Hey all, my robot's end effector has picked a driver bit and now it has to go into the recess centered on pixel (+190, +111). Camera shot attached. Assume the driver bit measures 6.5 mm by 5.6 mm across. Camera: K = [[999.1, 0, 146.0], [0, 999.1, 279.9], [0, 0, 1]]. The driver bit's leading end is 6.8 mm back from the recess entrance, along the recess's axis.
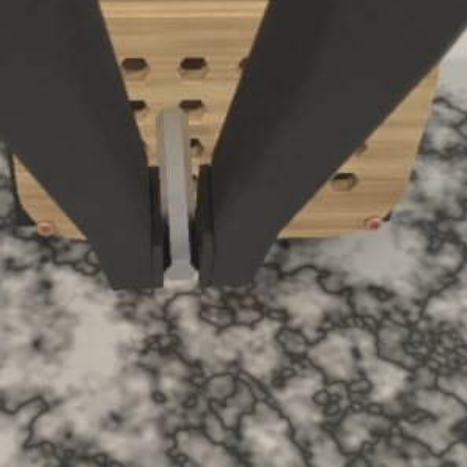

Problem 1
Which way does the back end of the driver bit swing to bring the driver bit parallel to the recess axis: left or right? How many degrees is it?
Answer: 0°
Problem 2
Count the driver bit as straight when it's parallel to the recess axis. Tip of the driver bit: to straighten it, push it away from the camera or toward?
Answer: Away
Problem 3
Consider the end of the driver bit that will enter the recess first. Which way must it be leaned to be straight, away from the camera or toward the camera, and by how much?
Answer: Away from the camera, 2°
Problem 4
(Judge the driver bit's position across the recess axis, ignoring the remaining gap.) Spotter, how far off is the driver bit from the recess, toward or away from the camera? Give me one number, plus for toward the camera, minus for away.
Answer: +5 mm
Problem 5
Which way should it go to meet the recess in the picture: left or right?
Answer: Right
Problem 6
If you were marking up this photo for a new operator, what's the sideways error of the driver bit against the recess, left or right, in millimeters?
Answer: Left, 4 mm
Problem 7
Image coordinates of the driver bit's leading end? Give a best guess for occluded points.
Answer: (171, 116)
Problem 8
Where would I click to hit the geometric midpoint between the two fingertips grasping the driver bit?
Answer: (179, 250)
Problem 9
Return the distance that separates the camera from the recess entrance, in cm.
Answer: 20.5 cm
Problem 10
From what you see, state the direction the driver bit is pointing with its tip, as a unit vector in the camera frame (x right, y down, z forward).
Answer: [-0.03, -0.80, 0.60]
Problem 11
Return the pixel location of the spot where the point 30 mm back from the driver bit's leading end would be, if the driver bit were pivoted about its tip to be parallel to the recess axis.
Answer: (178, 230)
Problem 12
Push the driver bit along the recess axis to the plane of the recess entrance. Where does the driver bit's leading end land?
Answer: (170, 93)
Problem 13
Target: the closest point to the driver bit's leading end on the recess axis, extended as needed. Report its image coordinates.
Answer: (192, 134)
